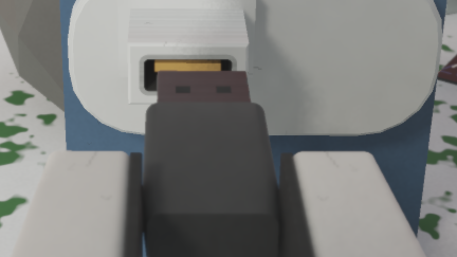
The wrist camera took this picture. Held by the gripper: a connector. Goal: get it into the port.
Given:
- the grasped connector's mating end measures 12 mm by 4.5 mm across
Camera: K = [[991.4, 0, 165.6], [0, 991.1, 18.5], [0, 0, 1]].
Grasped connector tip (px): [201, 84]
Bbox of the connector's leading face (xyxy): [157, 69, 246, 99]
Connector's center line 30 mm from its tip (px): [210, 213]
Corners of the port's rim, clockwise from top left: [143, 58], [232, 59], [231, 91], [144, 91]
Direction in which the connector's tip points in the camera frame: [0.00, -0.40, 0.91]
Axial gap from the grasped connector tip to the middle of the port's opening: 9.3 mm
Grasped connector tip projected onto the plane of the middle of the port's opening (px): [199, 54]
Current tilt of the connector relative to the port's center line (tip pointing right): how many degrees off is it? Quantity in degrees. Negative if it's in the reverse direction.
0
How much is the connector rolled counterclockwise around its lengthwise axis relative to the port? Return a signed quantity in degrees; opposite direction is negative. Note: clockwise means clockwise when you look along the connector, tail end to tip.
0
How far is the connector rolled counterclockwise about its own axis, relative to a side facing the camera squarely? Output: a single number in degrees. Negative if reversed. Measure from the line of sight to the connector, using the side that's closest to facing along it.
-4
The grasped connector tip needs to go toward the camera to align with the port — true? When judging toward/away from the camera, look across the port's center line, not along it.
No
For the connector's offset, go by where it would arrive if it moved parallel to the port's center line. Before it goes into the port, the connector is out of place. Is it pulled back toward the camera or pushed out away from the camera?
Pulled back
